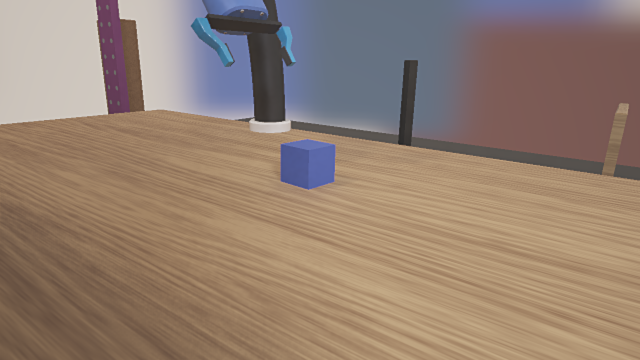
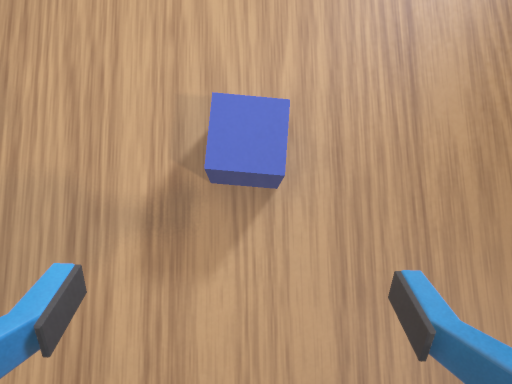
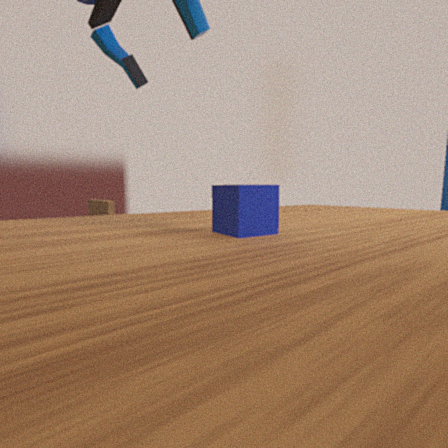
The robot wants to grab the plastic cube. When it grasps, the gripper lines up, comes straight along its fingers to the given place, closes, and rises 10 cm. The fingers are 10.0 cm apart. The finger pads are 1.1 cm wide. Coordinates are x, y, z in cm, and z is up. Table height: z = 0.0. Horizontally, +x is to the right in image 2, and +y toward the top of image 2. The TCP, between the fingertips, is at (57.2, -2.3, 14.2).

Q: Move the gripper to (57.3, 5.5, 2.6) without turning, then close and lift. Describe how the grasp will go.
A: It's held firmly, and lifts cleanly.

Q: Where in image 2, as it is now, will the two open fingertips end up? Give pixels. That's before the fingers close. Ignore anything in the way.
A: (167, 144) and (316, 148)

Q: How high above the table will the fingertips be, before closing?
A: 2.6 cm

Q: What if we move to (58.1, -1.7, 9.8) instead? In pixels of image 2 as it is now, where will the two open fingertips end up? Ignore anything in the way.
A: (146, 255) and (369, 260)
